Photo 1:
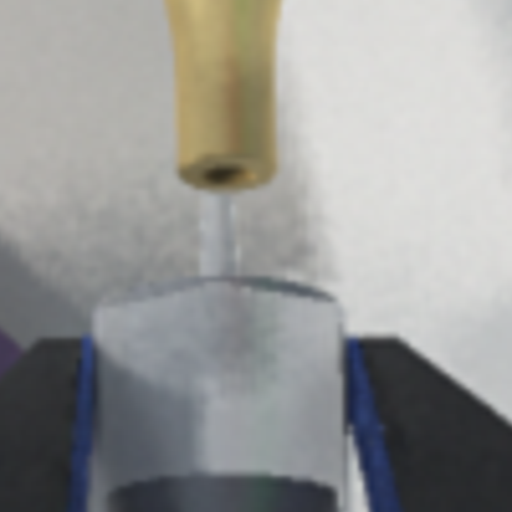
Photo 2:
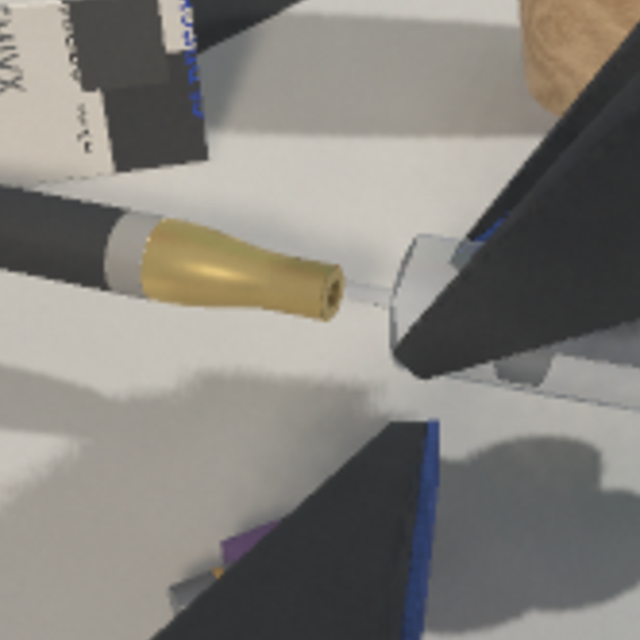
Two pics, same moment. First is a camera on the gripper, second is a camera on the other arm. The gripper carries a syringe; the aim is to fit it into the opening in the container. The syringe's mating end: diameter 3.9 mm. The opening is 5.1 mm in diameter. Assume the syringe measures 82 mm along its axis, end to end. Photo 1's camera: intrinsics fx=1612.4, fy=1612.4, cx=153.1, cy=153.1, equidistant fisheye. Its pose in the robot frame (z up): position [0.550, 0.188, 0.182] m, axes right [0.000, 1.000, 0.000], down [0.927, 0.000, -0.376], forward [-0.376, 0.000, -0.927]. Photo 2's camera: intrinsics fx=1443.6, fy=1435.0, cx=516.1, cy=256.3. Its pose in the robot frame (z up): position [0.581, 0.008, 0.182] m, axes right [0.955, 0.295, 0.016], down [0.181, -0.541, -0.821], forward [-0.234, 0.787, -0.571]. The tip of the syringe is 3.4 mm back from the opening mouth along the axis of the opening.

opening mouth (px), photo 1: (227, 175)
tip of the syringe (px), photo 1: (217, 199)
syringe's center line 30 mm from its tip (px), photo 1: (222, 499)
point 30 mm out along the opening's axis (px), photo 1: (231, 470)
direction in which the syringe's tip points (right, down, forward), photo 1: [0.00, -0.91, 0.41]
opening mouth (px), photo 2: (333, 293)
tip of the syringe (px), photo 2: (348, 291)
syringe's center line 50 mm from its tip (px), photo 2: (628, 337)
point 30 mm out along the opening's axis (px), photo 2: (495, 326)
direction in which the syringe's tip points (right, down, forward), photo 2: [-0.96, -0.15, 0.26]
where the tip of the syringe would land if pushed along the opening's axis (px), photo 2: (330, 287)
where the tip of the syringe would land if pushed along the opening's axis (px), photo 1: (217, 167)

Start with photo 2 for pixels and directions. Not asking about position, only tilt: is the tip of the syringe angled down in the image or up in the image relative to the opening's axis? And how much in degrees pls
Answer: down, 2 degrees

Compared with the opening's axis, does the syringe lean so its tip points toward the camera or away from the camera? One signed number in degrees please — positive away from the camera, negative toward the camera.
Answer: 1

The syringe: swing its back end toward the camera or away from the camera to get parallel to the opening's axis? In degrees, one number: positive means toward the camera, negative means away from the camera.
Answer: -1

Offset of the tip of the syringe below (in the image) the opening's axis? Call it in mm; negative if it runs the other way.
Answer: -1.0

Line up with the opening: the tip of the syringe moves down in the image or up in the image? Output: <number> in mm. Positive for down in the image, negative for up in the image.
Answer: 1.0

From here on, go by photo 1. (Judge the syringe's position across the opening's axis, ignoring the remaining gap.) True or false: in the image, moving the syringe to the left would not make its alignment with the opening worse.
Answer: False

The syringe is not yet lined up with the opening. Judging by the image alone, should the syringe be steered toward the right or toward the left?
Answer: Toward the right
